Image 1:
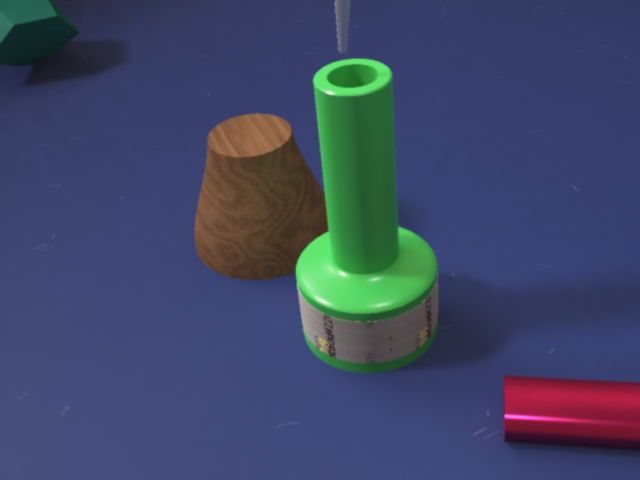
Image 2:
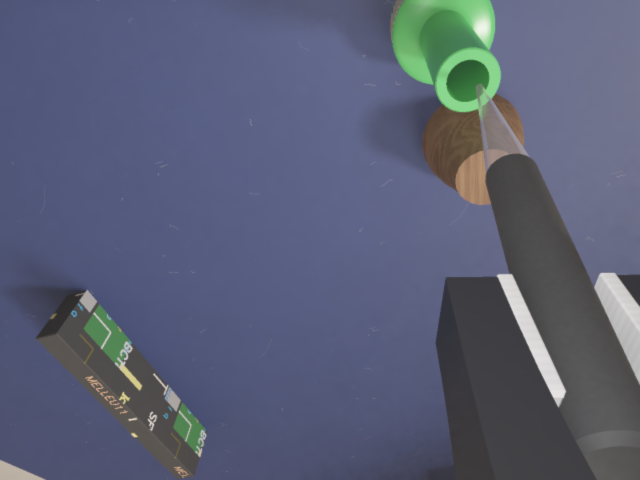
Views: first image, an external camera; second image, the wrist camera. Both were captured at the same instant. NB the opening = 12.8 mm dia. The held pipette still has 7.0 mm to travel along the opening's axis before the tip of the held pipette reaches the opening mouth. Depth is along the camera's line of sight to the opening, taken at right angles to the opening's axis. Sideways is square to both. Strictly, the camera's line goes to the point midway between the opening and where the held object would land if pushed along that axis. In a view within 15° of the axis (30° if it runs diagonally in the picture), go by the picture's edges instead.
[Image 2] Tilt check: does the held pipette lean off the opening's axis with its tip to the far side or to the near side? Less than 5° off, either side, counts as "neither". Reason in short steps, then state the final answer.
Tip at [479, 87]
50 mm back along its center line: [507, 165]
If it were straight, that would be at [524, 166]
The difference has a component of 8.7 px to the near side
At about 4.15 px/mm, that's 8.7 / 4.15 = 2.1 mm
Its tail end leans asin(2.1 / 50) = 2° that way, so its tip points to the far side
So: neither
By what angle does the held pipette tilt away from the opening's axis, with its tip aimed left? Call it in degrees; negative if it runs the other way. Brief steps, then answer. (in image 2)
Tip at [479, 87]
50 mm back along its center line: [507, 165]
If it were straight, that would be at [524, 166]
The difference has a component of 14.2 px left
At about 5.26 px/mm, that's 14.2 / 5.26 = 2.7 mm
Its tail end leans asin(2.7 / 50) = 3° that way, so its tip points right
So: -3
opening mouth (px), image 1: [352, 75]
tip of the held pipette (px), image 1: [342, 51]
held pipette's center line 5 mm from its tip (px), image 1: [342, 31]
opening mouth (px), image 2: [467, 81]
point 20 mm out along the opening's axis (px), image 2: [480, 105]
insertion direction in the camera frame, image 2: [0.06, -0.60, 0.80]
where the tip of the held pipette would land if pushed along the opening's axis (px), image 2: [475, 79]
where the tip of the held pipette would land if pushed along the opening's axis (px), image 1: [344, 78]
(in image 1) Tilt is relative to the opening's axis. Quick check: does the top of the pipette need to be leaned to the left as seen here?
Yes.
